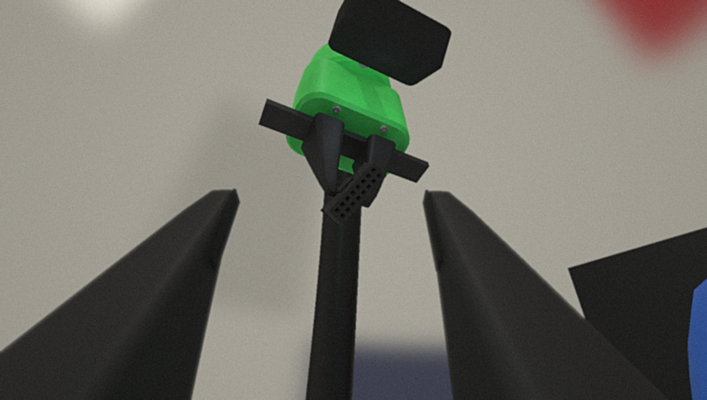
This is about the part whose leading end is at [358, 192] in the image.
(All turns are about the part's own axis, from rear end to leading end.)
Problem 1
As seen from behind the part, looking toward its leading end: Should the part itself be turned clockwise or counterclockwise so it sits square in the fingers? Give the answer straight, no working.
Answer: clockwise

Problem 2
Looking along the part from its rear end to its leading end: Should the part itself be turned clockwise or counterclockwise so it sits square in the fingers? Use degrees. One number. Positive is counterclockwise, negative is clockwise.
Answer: -25.8
